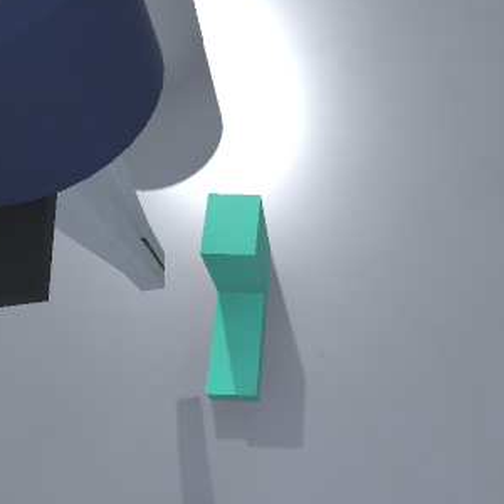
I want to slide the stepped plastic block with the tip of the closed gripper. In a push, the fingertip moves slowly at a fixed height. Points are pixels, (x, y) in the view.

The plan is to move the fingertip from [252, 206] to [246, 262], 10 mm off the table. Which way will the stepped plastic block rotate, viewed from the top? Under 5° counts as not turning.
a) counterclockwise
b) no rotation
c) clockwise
b
